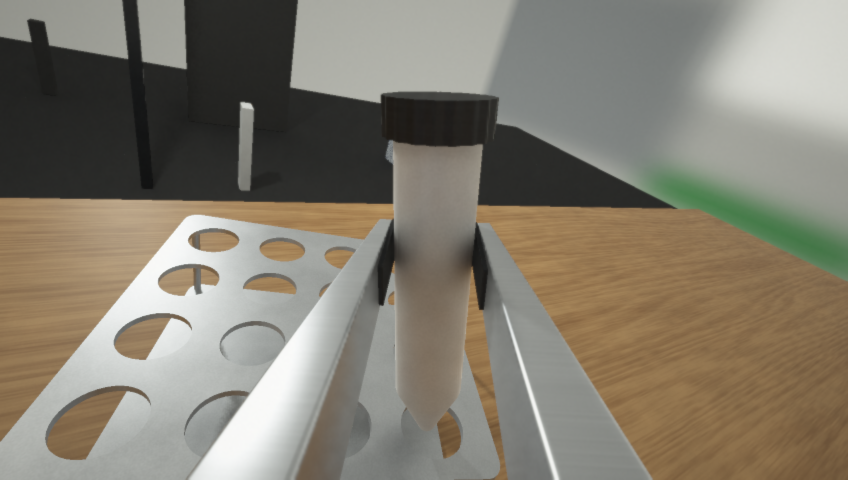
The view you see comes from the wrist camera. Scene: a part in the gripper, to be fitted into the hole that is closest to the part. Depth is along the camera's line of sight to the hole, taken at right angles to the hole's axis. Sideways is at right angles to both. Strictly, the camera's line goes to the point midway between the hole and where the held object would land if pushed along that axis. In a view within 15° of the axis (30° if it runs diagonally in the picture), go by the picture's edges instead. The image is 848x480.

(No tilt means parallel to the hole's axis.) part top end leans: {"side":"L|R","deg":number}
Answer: {"side":"L","deg":14}

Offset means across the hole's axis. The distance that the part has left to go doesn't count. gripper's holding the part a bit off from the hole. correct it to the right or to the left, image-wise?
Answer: to the right

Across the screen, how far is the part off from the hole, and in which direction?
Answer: 3 mm to the left

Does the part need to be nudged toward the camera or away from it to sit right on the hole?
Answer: Away from it

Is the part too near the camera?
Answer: Yes

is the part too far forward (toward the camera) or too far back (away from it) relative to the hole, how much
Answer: too far forward, 1 mm
